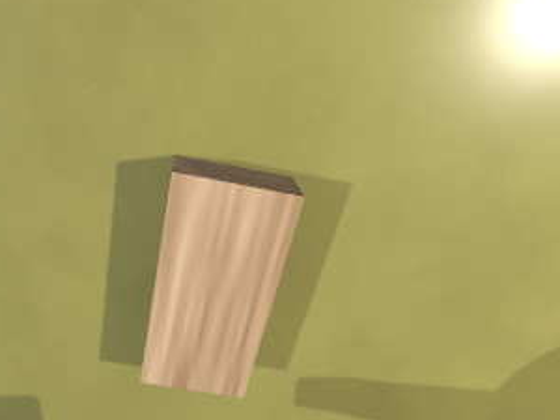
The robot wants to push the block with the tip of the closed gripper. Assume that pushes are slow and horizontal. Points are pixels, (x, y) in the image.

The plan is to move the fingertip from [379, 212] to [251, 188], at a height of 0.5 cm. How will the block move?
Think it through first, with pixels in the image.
In the image, it goes mostly left.
The center of mass is at [211, 285]. Projected to the push's height, it's at [211, 277].
The push's line passes above the center of mass.
Pushing left, above the center of mass, turns it counterclockwise.
Answer: It slides, and turns counterclockwise by about 30° (seen from above).
